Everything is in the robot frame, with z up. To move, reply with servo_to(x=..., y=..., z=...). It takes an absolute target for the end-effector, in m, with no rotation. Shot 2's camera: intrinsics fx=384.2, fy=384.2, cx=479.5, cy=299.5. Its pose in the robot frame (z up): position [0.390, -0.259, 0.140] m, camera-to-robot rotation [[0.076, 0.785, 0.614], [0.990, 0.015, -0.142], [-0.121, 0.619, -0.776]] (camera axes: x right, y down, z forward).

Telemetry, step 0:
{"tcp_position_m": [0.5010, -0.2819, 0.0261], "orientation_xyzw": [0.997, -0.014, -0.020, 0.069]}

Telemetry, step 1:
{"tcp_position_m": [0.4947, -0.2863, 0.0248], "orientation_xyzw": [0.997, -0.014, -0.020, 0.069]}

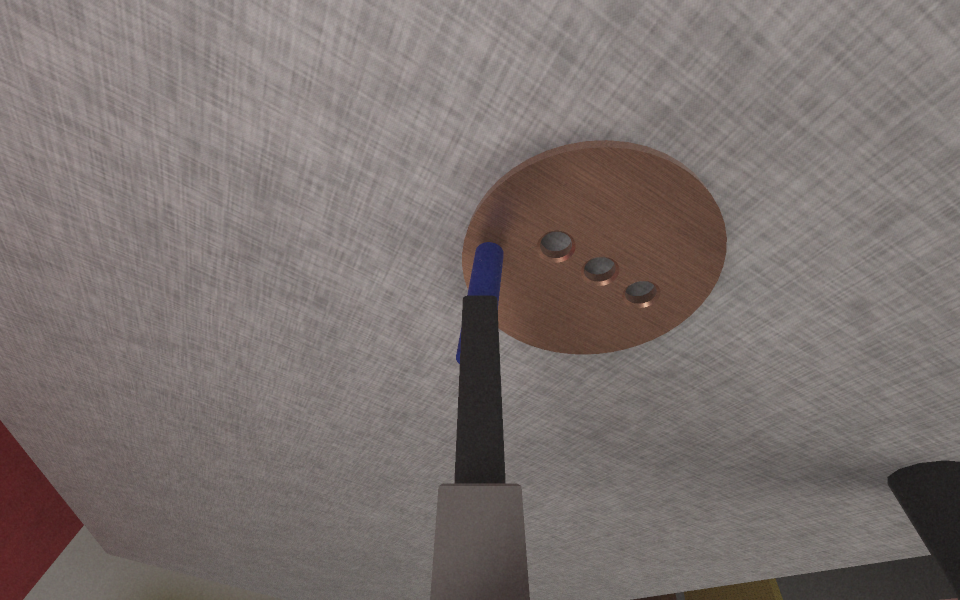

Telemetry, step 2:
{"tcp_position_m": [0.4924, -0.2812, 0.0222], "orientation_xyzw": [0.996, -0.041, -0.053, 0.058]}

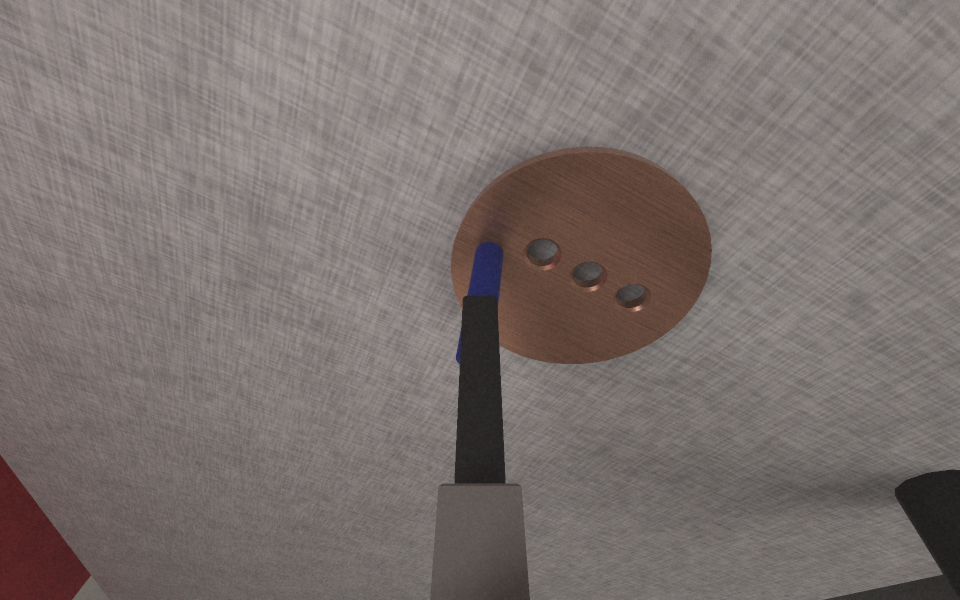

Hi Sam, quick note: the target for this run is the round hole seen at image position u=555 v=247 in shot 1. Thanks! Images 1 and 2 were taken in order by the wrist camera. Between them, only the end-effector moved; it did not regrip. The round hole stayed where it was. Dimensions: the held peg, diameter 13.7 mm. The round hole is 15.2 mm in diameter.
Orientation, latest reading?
[0.996, -0.041, -0.053, 0.058]
